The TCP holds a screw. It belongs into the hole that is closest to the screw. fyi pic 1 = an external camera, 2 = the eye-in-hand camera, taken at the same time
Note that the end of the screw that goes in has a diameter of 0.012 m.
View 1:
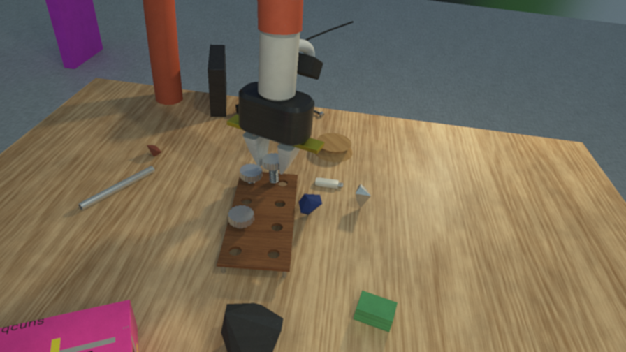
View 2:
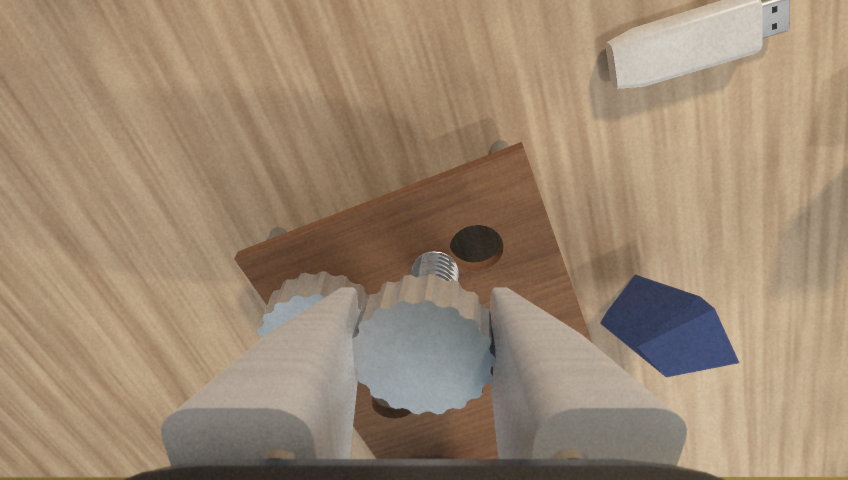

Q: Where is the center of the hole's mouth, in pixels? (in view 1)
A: (282, 182)
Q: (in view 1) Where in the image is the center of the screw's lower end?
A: (274, 180)
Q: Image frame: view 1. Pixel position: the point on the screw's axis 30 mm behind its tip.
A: (273, 161)
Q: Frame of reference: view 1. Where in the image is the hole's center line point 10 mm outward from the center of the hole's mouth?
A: (282, 176)
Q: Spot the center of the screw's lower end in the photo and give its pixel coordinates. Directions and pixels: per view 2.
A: (435, 270)
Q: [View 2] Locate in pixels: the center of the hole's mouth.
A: (476, 248)
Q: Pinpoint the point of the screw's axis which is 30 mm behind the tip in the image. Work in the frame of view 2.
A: (423, 348)
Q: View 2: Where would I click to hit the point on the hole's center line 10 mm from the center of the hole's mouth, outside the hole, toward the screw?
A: (479, 271)
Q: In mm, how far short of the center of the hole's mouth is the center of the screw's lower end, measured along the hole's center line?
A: 2 mm
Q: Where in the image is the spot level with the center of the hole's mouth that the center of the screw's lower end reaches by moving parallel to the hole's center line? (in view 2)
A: (435, 265)
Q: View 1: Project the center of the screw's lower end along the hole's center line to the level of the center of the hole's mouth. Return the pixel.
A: (273, 182)
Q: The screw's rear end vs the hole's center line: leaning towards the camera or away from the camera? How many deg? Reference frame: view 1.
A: away, 4.6 deg
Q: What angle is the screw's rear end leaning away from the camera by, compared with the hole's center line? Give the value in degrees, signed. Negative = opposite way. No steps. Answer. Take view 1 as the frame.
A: 4.6
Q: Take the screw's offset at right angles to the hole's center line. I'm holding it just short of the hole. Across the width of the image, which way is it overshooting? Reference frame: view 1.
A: To the left.
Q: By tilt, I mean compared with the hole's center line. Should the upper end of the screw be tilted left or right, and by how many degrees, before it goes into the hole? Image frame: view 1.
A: Right, 3.9 degrees
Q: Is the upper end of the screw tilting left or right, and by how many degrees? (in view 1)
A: Left, 3.9 degrees
